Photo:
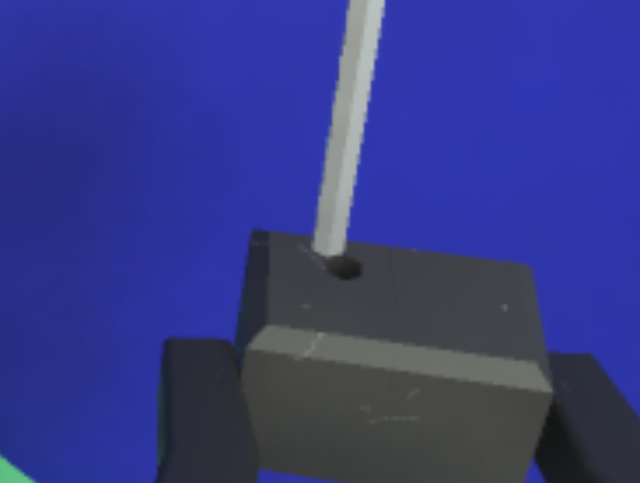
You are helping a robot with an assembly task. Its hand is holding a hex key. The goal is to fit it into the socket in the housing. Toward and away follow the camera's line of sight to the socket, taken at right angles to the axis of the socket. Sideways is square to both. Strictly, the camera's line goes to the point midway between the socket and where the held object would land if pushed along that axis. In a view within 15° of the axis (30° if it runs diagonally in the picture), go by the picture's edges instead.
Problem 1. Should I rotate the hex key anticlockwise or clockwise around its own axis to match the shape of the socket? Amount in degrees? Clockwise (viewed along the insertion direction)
Unclear from this view: probably between 25° clockwise and 13° anticlockwise. A closer look or another angle would help.

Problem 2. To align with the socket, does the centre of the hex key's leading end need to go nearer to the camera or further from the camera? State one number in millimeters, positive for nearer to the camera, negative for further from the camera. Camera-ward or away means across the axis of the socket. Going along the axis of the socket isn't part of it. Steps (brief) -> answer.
Leading end at (327, 247), socket at (344, 267)
Gap along the axis ≈ 5.3 mm
Pushed straight in, it lands at (320, 281)
Its miss has a component of 19.5 px nearer to the camera
Scale that way ≈ 5.83 px/mm
Offset = 19.5 / 5.83 = 3.3 mm
=> -3.3
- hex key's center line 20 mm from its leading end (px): (350, 101)
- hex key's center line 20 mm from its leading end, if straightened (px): (354, 106)
